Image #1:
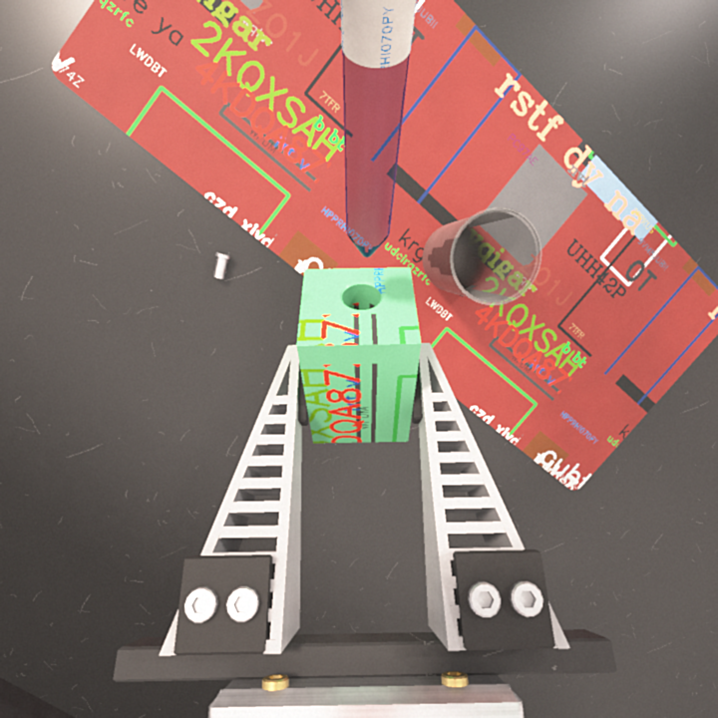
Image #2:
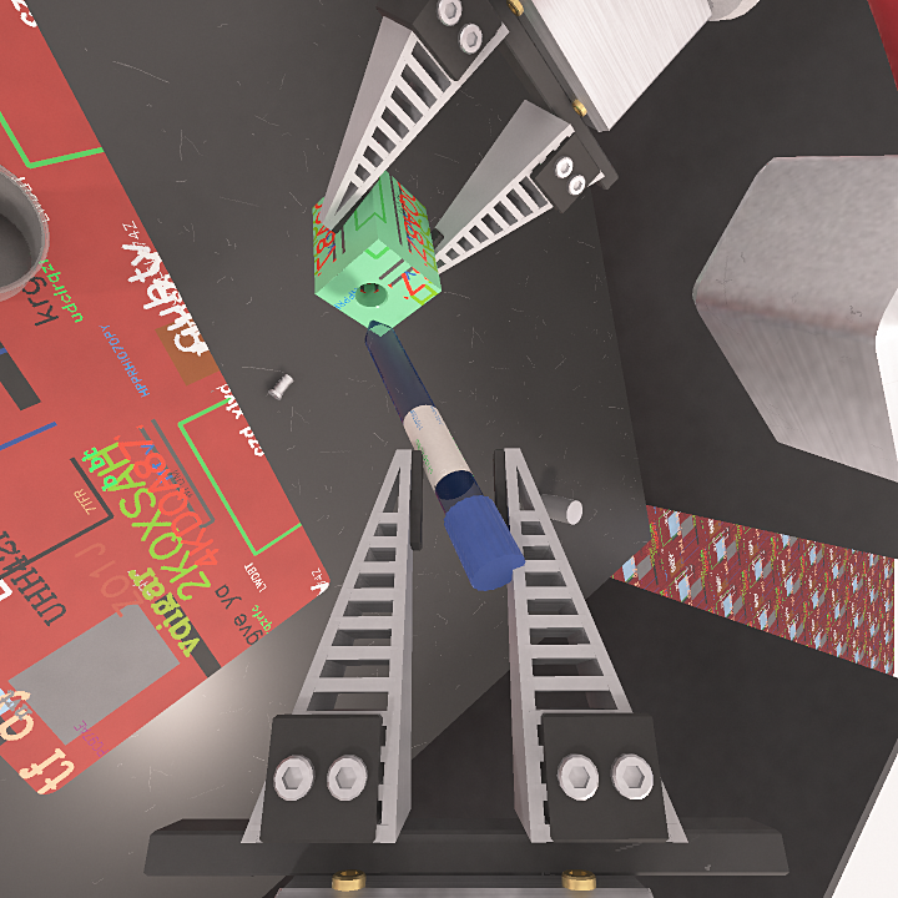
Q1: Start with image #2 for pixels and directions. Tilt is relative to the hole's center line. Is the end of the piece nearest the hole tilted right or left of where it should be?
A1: left
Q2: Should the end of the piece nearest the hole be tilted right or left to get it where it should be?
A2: right
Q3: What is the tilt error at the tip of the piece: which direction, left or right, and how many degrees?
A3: Left, 12°
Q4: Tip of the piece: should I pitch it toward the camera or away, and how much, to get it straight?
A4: Toward, 13°
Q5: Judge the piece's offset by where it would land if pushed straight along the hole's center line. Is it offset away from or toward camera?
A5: Toward
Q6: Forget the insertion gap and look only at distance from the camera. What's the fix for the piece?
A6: Move it away from the camera.
